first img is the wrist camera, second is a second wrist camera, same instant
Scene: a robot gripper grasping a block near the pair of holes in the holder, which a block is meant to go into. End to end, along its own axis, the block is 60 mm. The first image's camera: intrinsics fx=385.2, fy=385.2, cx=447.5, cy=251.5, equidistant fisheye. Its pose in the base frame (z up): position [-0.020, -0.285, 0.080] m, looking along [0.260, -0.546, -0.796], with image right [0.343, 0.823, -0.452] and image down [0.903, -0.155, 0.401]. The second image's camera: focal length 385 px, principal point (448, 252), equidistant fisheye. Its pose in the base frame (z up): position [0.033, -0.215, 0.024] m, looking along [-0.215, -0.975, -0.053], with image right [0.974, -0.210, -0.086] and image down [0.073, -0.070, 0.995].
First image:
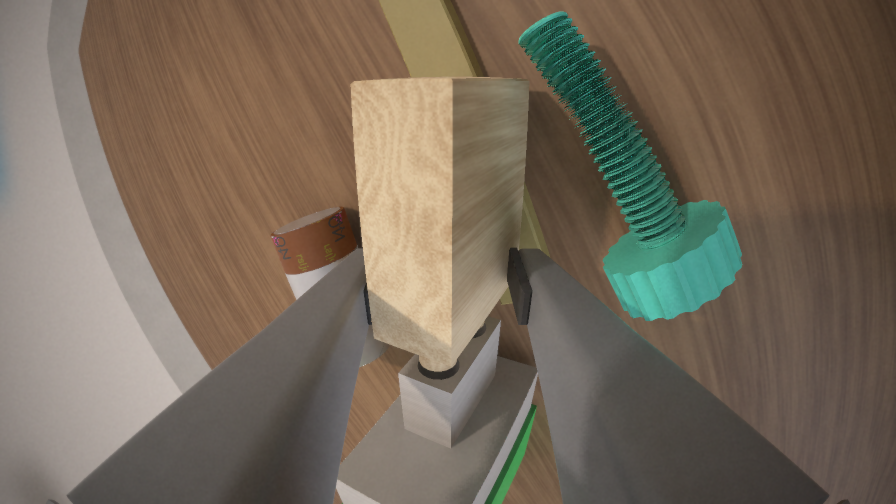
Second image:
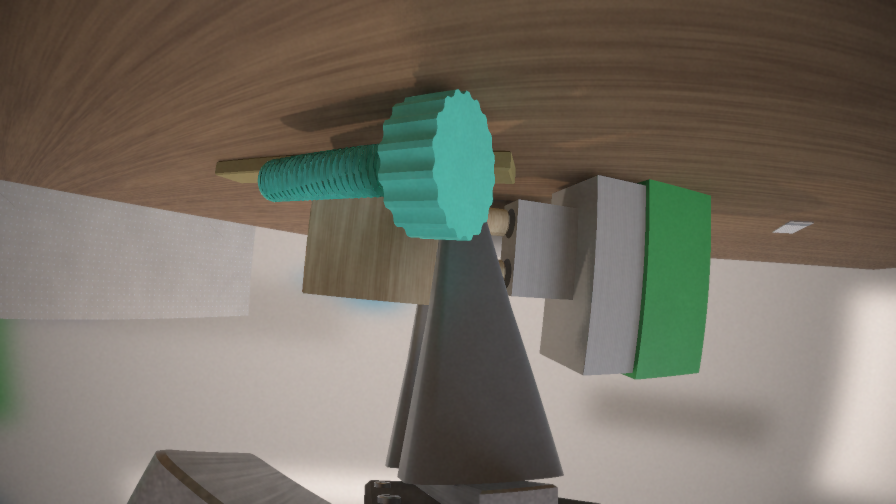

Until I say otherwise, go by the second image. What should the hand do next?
It's lined up and straight, so push it straight in.
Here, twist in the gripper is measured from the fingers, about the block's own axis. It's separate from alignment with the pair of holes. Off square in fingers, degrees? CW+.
+27°
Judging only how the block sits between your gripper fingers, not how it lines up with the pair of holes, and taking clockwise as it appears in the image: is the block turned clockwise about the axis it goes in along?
Yes
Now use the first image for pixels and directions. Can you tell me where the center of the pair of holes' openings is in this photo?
(454, 344)
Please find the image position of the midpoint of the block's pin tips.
(453, 340)
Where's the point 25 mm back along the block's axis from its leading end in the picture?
(454, 247)
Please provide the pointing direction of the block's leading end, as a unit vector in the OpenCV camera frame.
[0.00, 0.90, 0.45]
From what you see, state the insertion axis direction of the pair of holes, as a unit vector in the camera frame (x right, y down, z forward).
[-0.01, 0.89, 0.45]
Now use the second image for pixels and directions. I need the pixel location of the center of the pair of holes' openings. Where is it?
(508, 248)
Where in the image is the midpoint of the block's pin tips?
(503, 248)
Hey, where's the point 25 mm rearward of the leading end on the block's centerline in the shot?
(425, 240)
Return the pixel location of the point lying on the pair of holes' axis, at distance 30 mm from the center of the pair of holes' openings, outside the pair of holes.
(414, 238)
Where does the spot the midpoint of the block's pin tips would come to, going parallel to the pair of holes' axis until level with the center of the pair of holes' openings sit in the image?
(508, 248)
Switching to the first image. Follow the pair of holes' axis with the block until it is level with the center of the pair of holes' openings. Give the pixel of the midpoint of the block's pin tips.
(453, 345)
